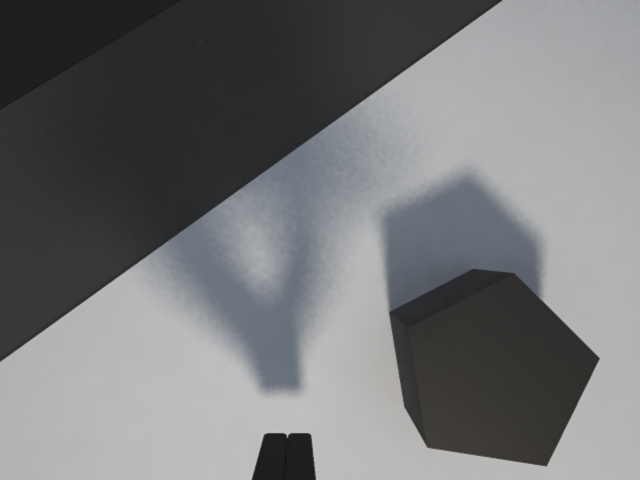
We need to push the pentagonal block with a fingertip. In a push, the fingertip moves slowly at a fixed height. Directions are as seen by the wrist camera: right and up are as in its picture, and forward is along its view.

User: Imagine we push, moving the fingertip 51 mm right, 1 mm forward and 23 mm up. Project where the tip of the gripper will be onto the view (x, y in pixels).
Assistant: [456, 381]

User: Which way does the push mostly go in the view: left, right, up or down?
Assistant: right

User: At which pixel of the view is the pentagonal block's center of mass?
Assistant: [478, 360]

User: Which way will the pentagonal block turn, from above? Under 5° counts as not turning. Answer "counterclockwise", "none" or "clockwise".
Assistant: none
